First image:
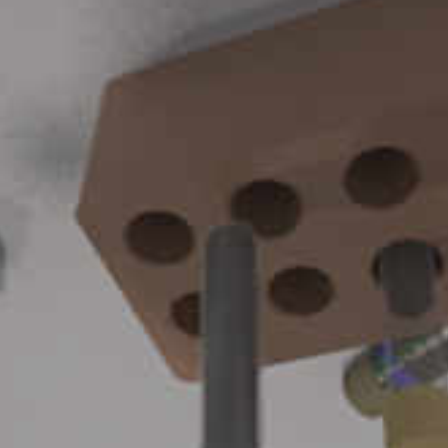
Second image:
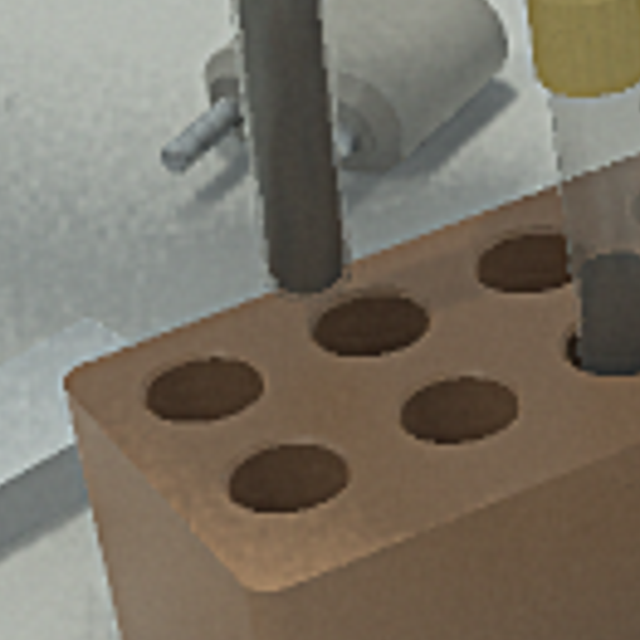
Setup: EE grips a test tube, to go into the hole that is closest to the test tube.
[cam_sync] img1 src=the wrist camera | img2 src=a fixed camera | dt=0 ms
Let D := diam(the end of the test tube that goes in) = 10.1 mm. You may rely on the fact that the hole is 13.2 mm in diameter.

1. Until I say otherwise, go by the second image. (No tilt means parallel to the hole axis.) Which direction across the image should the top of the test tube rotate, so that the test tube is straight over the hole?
Left
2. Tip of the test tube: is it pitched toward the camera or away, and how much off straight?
Away, 7°
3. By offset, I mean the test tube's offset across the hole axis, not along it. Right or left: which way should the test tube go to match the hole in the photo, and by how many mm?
Right, 6.1 mm
